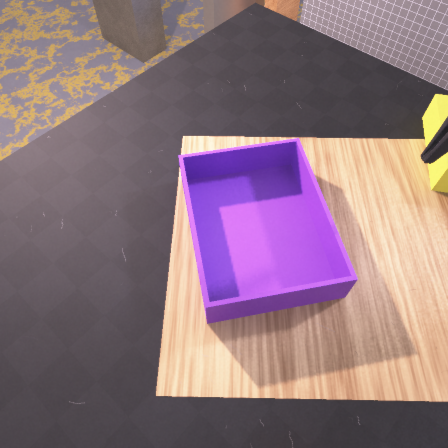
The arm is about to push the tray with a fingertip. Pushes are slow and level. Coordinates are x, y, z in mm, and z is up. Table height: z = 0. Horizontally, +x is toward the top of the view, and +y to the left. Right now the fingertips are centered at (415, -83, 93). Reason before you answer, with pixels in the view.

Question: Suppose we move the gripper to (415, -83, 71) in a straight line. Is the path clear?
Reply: Path of the gripper's tip: (425, 160) to (414, 176)
Height above the table: 93 mm to 71 mm
Nothing is in the way.
Answer: Yes.
